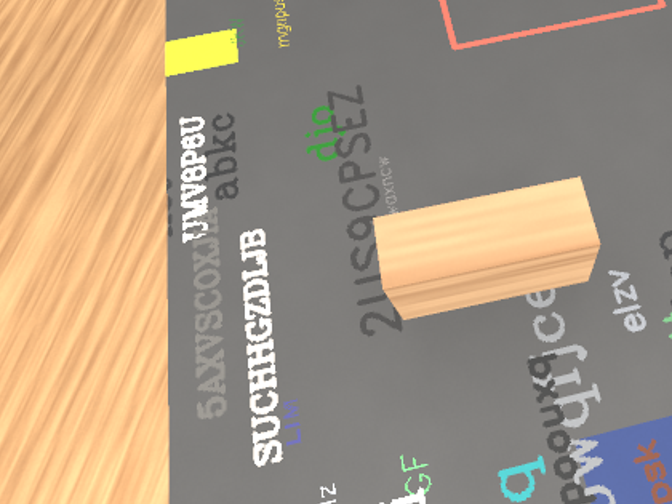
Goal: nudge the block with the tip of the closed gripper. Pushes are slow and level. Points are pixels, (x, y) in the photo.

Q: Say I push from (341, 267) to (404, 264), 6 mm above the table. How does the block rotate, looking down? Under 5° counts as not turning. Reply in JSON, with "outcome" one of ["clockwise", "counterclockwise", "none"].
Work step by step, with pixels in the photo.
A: In the photo, it goes mostly right.
The center of mass is at (487, 251). Projected to the push's height, it's at (489, 263).
The push's line passes through the center of mass.
Pushing right, through the center of mass, slides it with almost no turn.
Answer: {"outcome": "none"}
